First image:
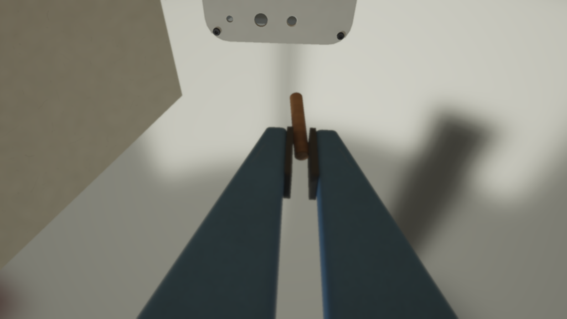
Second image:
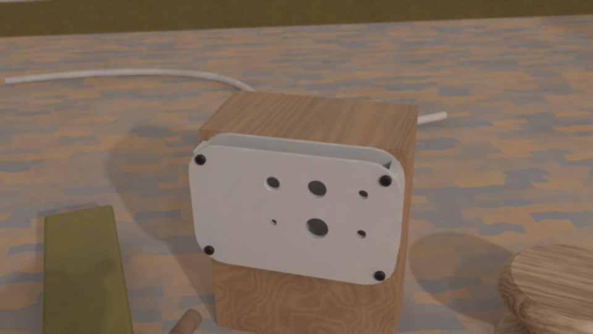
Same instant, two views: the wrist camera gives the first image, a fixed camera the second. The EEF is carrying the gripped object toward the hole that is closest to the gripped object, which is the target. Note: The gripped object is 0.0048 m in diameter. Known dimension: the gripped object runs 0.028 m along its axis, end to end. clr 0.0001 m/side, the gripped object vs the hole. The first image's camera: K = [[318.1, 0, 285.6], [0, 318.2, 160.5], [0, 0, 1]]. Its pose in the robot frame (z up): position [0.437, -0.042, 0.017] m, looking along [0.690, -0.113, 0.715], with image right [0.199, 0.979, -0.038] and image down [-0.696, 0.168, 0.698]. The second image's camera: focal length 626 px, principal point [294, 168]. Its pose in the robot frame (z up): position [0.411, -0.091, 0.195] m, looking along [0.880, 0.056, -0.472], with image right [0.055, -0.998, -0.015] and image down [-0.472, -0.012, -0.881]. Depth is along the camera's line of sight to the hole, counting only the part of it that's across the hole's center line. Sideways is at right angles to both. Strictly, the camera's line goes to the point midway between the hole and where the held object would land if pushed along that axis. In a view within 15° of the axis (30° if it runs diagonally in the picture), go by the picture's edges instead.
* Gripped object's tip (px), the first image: [296, 96]
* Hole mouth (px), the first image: [292, 21]
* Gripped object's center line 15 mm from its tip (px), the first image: [298, 126]
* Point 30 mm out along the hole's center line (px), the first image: [293, 47]
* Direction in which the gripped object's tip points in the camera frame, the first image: [-0.05, -0.79, 0.61]
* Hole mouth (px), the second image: [272, 184]
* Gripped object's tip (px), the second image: [194, 316]
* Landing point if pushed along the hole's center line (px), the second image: [272, 186]
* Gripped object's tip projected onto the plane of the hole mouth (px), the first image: [292, 19]
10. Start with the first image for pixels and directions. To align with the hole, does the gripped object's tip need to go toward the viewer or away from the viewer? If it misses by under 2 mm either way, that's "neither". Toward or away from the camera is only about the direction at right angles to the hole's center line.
neither
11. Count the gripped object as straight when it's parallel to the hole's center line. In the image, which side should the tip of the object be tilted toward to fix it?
Right
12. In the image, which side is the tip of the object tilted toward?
Left
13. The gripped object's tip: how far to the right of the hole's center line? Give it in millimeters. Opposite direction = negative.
0.1
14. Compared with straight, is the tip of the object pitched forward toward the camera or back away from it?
The tip is pitched forward toward the camera.
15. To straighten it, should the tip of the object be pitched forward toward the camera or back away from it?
The tip should be pitched back away from the camera.
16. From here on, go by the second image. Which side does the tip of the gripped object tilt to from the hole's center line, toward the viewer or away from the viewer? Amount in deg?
4.8° away
